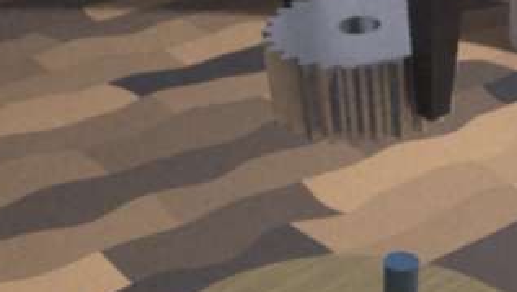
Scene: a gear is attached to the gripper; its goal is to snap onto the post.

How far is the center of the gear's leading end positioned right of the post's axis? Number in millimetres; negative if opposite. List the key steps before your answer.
Leading end at (364, 98), post at (401, 261)
Gap along the axis ≈ 31.5 mm
Pushed straight on, it lands at (363, 233)
Its miss has a component of 39.0 px left
Scale that way ≈ 4.6 px/mm
Offset = 39.0 / 4.6 = 8.5 mm
Final answer: -8.5

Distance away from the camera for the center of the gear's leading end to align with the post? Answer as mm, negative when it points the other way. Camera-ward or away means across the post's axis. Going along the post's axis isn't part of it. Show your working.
Leading end at (364, 98), post at (401, 261)
Gap along the axis ≈ 31.5 mm
Pushed straight on, it lands at (363, 233)
Its miss has a component of 26.6 px farther from the camera
Scale that way ≈ 2.42 px/mm
Offset = 26.6 / 2.42 = 11.0 mm
Final answer: -11.0

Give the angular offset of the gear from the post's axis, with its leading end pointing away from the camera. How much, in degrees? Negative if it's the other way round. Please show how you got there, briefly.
If it were straight, the gear would be seen about 67° from end-on
It's seen about 63° from end-on
Its rear end leans 67 - 63 = 4° closer to the camera, so its leading end points farther from the camera
Final answer: 4

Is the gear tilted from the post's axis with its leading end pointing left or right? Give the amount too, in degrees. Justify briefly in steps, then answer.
Leading end at (364, 98)
10 mm back along its center line: (361, 50)
If it were straight, that would be at (365, 49)
The difference has a component of 4.2 px left
At about 5.12 px/mm, that's 4.2 / 5.12 = 0.8 mm
Its rear end leans asin(0.8 / 10) = 5° that way, so its leading end points right
Final answer: Right, 5 degrees

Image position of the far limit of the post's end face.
(401, 251)

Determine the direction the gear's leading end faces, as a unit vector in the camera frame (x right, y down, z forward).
[0.05, 0.74, 0.68]

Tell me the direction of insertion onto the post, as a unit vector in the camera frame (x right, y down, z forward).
[-0.04, 0.78, 0.62]

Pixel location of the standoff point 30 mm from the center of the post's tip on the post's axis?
(406, 130)
